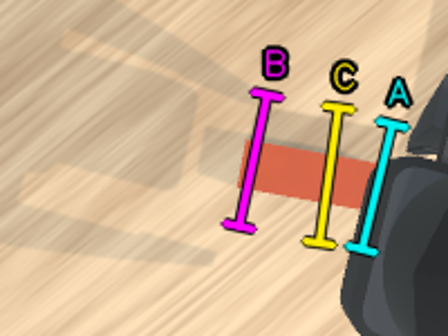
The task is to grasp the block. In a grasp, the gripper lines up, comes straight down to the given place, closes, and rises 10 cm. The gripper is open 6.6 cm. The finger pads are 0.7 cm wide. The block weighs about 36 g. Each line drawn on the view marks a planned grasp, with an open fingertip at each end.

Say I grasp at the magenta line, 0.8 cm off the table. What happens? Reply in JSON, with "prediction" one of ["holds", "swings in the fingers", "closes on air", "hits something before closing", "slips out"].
{"prediction": "holds"}
